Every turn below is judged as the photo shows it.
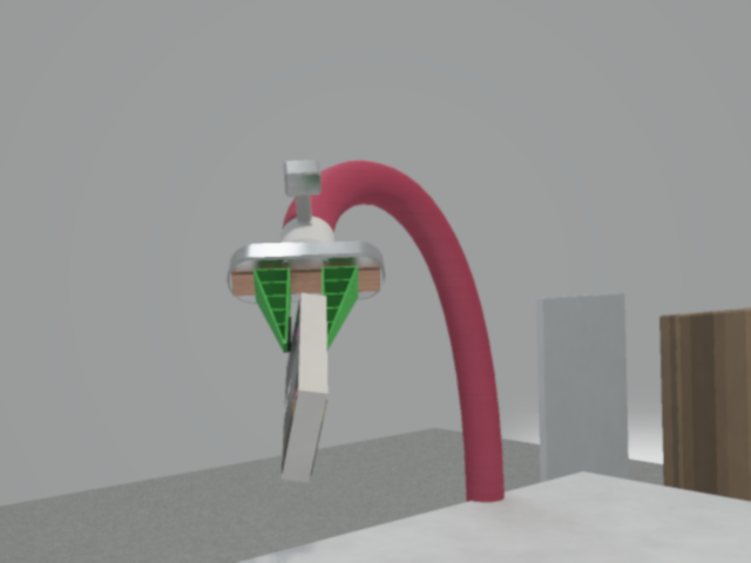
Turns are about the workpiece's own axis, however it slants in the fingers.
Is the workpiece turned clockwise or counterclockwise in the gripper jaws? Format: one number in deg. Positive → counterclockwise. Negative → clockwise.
-11.7
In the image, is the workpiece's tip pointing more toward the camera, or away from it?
toward
